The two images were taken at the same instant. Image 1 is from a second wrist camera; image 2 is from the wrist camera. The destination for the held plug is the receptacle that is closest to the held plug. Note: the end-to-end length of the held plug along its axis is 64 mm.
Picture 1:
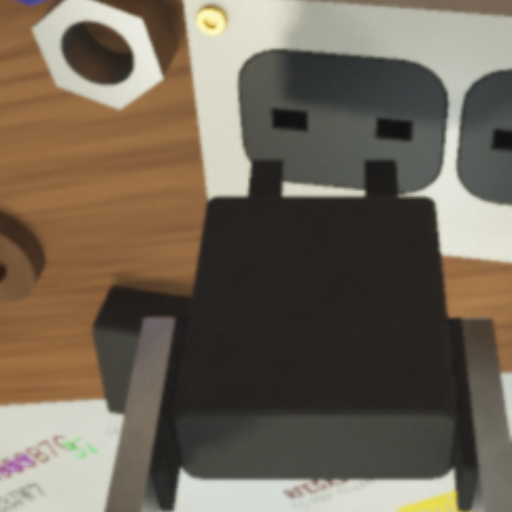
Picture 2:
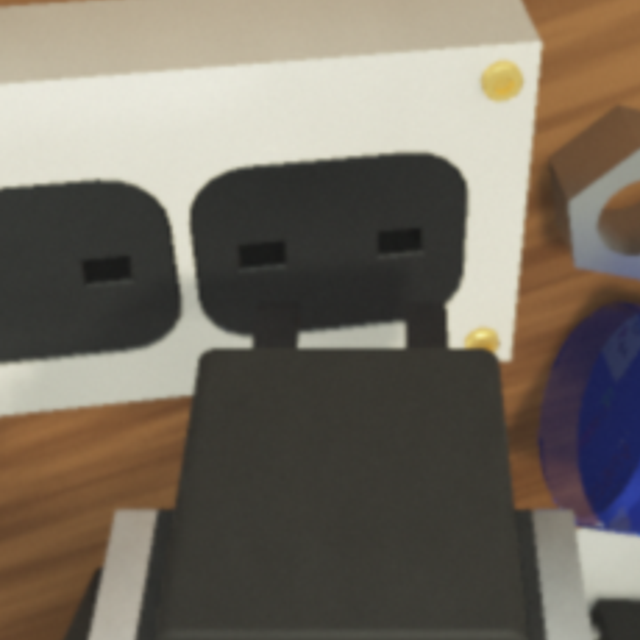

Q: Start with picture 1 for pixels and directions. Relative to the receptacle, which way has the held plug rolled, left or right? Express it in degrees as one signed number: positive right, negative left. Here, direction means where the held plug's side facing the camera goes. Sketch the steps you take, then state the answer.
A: Across its tip, its midline runs from (252, 166) to (395, 166)
Matched to the receptacle, that would run from (252, 166) to (395, 166)
So it's rolled about 0°
Answer: 0
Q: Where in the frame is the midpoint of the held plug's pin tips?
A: (323, 166)
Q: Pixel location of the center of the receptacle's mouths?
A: (341, 125)
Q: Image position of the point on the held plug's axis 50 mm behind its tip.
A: (318, 371)
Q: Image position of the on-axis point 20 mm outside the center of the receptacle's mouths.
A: (325, 186)
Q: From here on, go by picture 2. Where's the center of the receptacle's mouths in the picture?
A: (331, 249)
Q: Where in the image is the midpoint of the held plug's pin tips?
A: (352, 309)
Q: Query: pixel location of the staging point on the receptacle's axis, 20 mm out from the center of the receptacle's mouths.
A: (349, 334)
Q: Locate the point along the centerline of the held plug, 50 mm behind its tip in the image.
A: (344, 579)
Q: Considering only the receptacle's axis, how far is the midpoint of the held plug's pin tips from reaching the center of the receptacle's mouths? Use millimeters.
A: 14.3 mm
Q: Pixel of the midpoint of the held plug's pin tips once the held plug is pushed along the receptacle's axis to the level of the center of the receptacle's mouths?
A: (339, 250)
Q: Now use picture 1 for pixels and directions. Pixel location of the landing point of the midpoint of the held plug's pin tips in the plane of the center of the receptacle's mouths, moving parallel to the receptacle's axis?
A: (335, 123)
